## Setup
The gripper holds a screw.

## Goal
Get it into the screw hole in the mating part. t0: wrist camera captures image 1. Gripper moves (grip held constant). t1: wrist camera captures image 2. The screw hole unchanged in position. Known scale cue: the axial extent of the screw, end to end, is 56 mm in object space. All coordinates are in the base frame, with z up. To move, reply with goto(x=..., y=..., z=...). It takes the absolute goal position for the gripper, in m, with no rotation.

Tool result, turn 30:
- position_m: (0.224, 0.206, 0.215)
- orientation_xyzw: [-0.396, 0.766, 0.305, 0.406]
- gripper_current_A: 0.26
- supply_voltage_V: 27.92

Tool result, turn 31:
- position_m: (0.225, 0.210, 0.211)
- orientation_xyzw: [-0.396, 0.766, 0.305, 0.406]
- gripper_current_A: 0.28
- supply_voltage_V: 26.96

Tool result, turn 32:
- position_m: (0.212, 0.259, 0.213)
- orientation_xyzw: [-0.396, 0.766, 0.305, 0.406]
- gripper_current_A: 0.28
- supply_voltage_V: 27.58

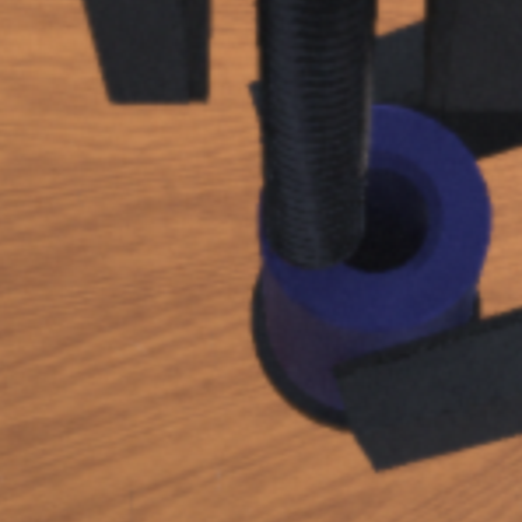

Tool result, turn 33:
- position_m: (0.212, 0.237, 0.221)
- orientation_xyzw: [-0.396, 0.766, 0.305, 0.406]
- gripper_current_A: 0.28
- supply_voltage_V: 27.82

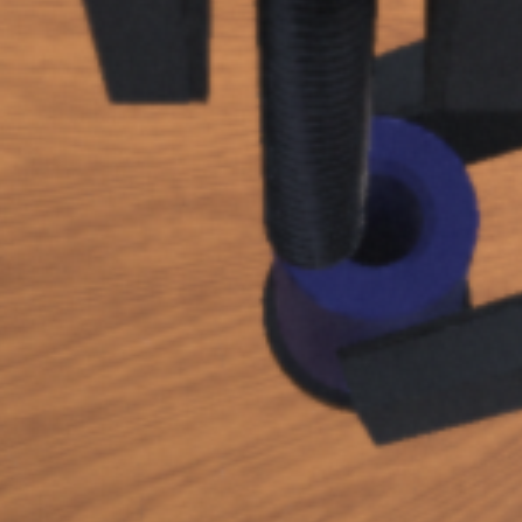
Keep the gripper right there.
goto(x=0.212, y=0.237, z=0.221)
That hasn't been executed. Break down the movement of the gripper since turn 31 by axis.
(-0.013, 0.027, 0.010)
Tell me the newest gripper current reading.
0.28 A
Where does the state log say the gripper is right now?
(0.212, 0.237, 0.221)
